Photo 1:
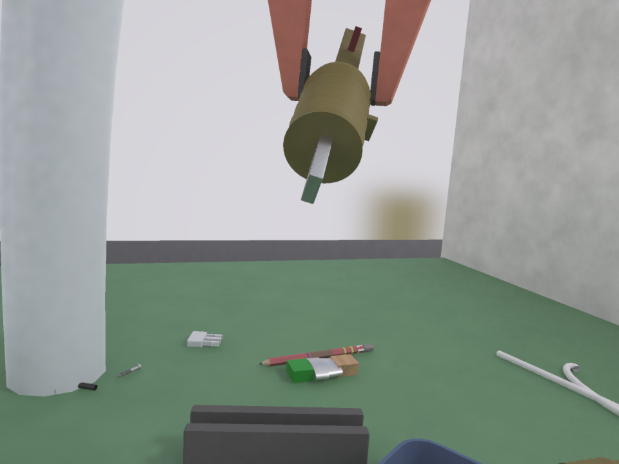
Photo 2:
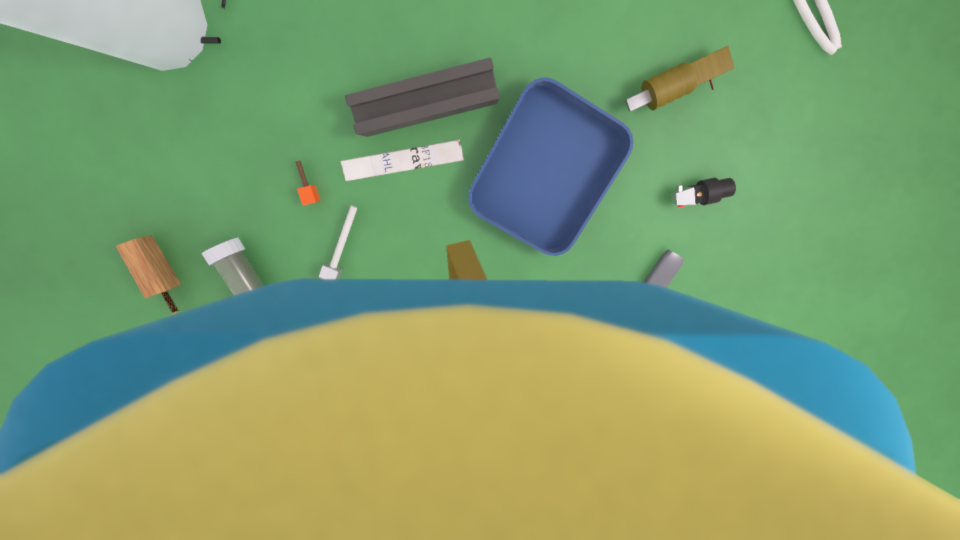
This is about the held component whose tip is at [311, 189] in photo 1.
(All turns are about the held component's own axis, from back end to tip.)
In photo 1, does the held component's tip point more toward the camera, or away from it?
Toward
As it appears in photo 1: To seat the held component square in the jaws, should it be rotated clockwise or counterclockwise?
Counterclockwise
